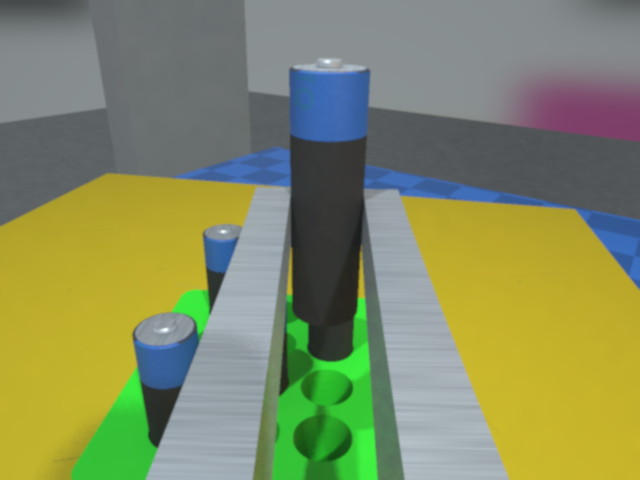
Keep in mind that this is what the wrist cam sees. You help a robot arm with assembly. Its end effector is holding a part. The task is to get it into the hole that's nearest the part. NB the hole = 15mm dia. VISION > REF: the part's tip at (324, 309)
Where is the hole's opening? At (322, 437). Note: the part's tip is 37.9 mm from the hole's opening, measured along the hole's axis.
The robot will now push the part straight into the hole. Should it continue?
Yes. It's lined up and straight, so guide it straight in.
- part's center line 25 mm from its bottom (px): (326, 201)
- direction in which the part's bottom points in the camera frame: [-0.01, 0.91, 0.42]
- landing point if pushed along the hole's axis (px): (321, 437)
